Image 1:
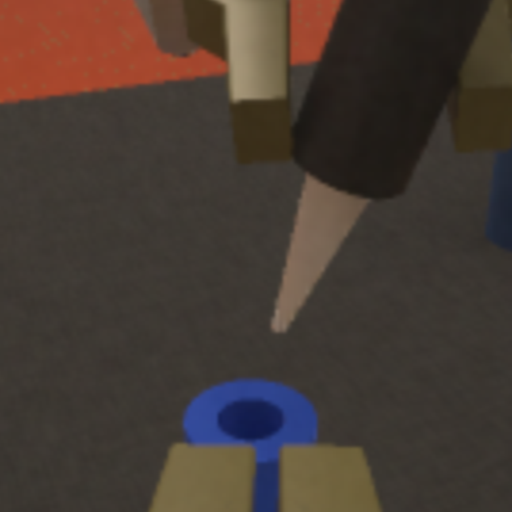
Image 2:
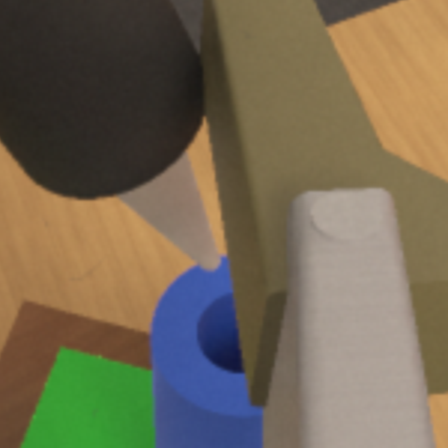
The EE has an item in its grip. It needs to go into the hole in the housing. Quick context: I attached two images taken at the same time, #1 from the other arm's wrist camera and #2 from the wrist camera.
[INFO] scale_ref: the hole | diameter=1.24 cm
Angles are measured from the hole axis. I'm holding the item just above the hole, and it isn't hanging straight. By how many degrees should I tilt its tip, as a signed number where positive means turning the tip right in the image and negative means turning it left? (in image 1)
18°

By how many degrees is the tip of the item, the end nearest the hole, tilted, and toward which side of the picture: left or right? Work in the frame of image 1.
18° to the left

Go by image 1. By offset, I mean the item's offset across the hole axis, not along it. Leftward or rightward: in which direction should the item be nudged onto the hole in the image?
Leftward

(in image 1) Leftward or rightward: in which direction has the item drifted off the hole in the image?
Rightward
